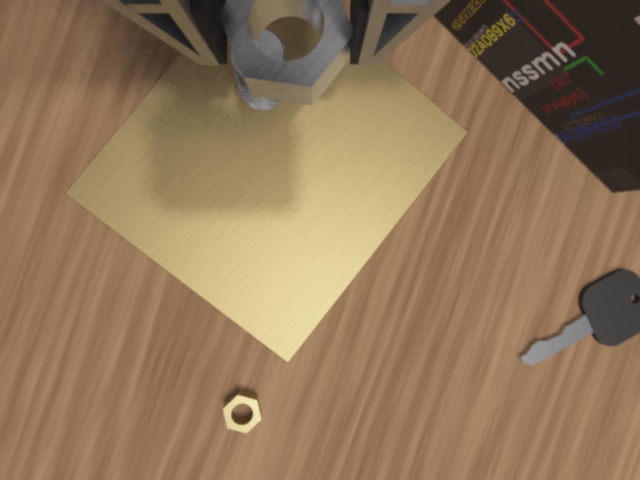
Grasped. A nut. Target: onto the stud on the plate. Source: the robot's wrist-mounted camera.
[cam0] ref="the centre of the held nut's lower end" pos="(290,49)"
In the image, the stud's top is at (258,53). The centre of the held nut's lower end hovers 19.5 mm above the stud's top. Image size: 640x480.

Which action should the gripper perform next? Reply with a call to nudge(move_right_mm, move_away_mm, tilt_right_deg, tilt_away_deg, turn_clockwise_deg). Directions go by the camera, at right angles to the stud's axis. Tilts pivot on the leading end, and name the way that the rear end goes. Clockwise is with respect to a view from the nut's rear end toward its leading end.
nudge(-8.4, 6.1, 6, -1, 0)
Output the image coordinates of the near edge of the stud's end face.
(258,79)
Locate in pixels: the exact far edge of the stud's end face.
(258,28)
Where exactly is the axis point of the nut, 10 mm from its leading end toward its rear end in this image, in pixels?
(287,30)
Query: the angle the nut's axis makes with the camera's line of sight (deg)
23.0 deg
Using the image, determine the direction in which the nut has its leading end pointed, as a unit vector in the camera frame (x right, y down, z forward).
[0.00, 0.00, 1.00]
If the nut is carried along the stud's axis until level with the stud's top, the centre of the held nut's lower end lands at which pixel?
(288,76)
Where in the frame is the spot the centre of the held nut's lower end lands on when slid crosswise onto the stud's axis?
(255,23)
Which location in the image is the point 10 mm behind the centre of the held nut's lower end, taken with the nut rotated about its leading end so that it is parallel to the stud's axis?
(292,31)
